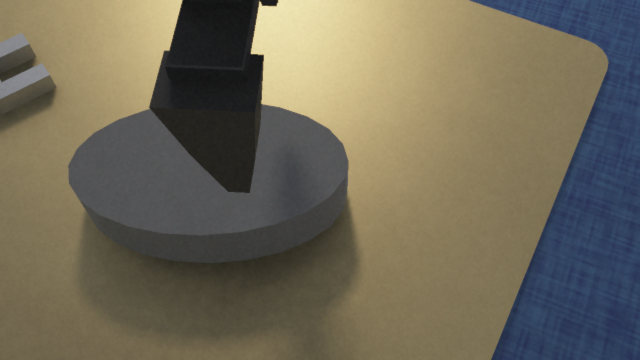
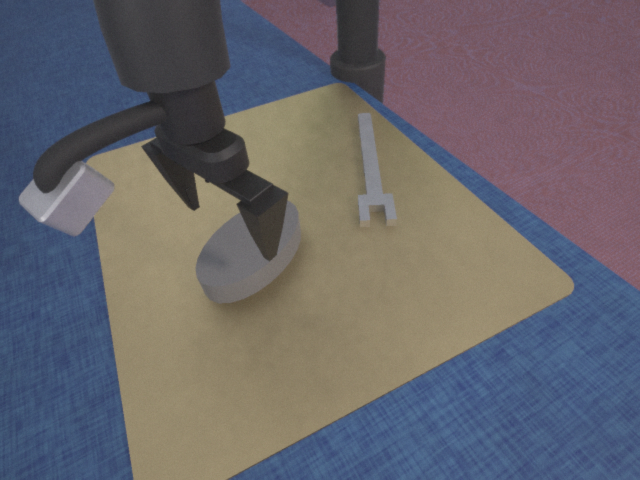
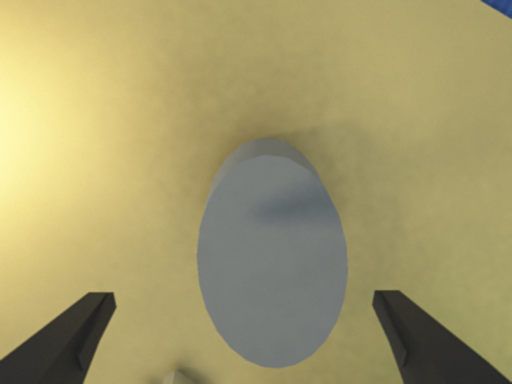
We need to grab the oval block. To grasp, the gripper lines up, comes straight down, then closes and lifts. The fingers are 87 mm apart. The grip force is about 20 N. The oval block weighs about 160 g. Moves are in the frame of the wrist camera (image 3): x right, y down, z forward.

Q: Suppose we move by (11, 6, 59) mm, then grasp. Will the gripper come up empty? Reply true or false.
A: false

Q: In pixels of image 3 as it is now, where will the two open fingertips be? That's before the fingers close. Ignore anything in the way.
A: (184, 274) and (354, 273)

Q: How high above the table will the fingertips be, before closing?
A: 16 mm

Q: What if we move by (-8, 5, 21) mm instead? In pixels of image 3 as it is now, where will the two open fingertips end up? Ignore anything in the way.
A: (118, 294) and (336, 293)

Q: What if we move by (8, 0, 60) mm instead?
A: (180, 262) and (349, 261)

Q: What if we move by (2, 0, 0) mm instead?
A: (120, 299) and (377, 297)
